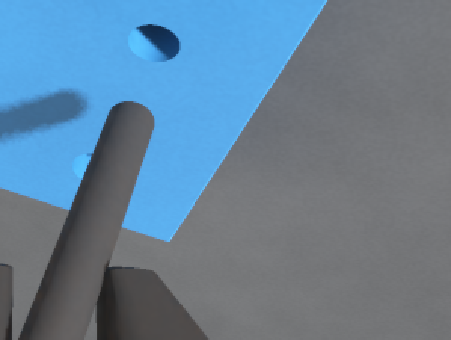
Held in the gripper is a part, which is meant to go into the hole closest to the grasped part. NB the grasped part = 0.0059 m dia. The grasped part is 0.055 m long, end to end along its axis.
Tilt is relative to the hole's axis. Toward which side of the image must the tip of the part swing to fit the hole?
Left

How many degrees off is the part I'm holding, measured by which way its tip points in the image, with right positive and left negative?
3°

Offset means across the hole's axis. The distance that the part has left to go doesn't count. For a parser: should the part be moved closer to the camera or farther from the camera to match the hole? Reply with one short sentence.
It should be moved closer to the camera.

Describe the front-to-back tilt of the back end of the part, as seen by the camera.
Leaning toward the camera

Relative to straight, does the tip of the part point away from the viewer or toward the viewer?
away
